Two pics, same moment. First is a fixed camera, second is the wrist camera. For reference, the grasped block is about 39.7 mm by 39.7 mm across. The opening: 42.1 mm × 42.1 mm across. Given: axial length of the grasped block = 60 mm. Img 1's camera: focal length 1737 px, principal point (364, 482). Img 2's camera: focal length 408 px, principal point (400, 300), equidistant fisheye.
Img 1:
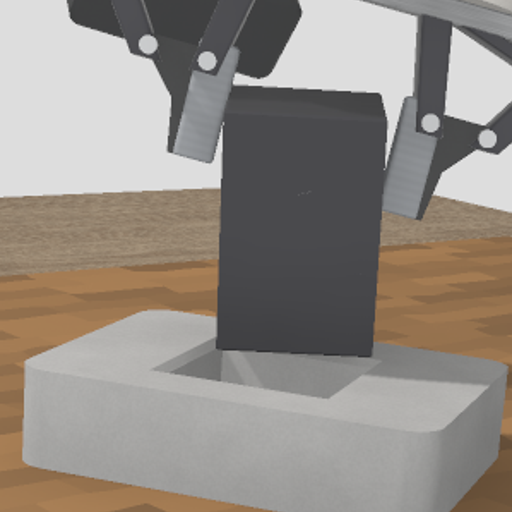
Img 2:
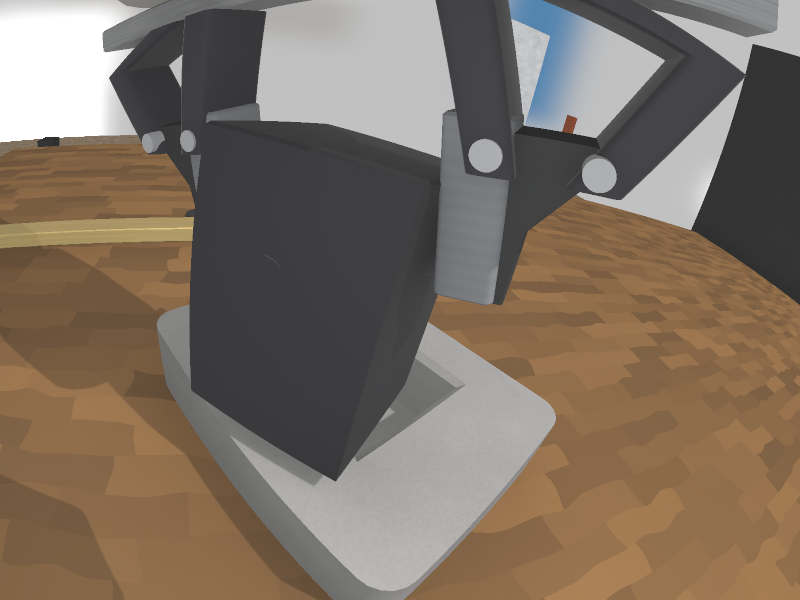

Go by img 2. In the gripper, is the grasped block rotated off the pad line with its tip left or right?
Left
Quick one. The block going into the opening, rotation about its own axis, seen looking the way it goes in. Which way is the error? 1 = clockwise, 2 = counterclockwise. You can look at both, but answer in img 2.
2
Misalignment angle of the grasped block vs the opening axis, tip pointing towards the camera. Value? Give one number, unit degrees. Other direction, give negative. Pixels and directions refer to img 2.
3
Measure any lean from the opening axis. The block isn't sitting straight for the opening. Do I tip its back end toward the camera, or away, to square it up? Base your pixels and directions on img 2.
Toward
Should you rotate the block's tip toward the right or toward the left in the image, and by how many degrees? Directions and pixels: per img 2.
Toward the right, 3°
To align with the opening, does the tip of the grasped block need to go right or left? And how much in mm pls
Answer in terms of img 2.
13.7 mm right
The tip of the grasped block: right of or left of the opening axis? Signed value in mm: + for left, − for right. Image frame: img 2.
13.7
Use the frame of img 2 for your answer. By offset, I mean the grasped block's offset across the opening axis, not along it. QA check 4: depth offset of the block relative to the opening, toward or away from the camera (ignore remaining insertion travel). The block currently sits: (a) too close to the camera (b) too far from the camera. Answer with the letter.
a
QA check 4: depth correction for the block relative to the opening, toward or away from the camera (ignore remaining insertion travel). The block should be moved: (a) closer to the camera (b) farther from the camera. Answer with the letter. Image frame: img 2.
b
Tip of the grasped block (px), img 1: (294, 331)
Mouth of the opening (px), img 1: (270, 365)
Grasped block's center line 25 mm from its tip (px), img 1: (299, 238)
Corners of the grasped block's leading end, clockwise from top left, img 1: (224, 307), (364, 314), (369, 357), (218, 349)
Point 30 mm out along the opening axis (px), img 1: (278, 247)
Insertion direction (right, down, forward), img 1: [-0.09, 0.95, 0.30]
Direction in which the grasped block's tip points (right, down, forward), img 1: [-0.06, 0.93, 0.37]
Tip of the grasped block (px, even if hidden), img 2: (304, 391)
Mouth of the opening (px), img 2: (360, 370)
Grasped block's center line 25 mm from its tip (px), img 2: (321, 305)
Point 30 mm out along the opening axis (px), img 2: (380, 280)
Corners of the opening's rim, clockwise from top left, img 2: (258, 353), (362, 313), (457, 383), (357, 452)
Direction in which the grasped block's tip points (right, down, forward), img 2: [-0.27, 0.86, 0.44]
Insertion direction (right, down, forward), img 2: [-0.22, 0.84, 0.50]
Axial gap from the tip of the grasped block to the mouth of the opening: 4.4 mm
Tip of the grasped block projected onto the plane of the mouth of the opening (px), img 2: (303, 403)
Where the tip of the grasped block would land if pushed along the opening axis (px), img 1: (293, 348)
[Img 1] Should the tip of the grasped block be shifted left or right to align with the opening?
Left
